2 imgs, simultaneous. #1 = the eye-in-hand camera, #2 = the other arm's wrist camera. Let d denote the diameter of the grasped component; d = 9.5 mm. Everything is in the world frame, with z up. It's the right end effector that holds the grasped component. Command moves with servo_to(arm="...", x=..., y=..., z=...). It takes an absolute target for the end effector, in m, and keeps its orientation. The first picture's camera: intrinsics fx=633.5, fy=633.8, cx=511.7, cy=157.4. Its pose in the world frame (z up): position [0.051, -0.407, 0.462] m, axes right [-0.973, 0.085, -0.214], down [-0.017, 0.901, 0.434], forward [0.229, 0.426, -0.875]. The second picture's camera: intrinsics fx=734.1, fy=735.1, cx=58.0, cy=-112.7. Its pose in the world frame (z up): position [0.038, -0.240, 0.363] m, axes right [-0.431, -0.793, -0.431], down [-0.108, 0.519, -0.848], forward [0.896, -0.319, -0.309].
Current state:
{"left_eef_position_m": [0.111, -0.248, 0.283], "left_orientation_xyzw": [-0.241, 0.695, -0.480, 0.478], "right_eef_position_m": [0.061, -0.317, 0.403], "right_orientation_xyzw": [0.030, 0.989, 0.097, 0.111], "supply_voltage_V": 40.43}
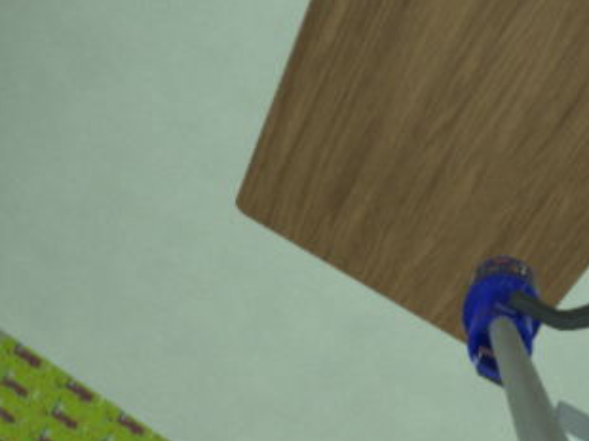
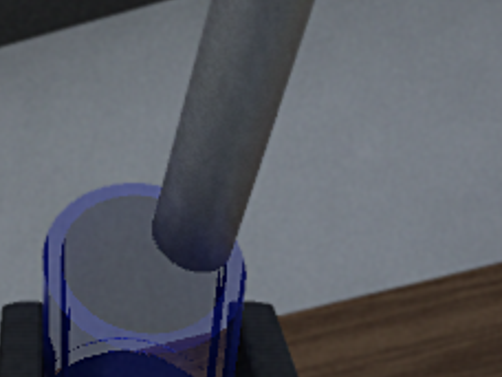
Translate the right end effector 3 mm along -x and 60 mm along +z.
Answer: servo_to(arm="right", x=0.058, y=-0.317, z=0.463)
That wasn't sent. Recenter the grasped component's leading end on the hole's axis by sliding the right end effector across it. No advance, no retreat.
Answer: servo_to(arm="right", x=0.062, y=-0.311, z=0.406)
